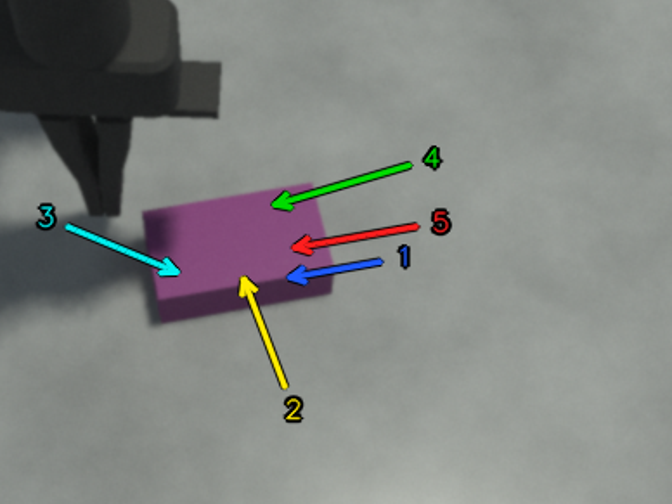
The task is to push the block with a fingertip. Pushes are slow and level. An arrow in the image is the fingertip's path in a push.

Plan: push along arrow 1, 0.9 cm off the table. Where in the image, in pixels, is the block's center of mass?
(237, 252)

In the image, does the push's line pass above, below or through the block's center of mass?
Below it

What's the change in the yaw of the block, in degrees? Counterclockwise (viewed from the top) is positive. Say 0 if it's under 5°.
-17
